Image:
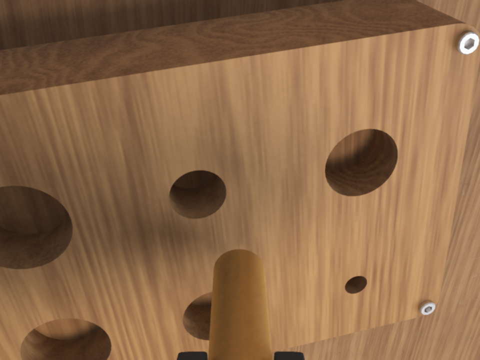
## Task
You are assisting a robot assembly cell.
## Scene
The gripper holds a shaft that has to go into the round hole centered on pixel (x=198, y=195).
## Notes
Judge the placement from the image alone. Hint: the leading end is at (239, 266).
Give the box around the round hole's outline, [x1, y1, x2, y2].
[169, 170, 226, 218]

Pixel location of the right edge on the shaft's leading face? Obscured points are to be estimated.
(257, 262)

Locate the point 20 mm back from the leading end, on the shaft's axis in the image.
(239, 312)

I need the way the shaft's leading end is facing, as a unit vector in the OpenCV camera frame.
[-0.01, -0.44, 0.90]

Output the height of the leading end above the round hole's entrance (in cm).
1.04

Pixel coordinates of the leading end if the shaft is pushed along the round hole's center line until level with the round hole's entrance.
(232, 244)

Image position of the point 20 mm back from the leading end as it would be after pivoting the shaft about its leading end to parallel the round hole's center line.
(255, 316)

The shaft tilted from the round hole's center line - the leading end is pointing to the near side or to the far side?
Far side

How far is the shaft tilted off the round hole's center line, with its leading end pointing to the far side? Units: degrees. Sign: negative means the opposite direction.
8

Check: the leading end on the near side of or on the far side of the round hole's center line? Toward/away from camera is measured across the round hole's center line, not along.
Far side

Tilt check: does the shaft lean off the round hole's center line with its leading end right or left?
Right

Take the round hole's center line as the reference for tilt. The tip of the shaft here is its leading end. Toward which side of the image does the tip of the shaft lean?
Right

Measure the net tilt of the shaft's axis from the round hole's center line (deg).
13

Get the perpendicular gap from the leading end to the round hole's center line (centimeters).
2.21
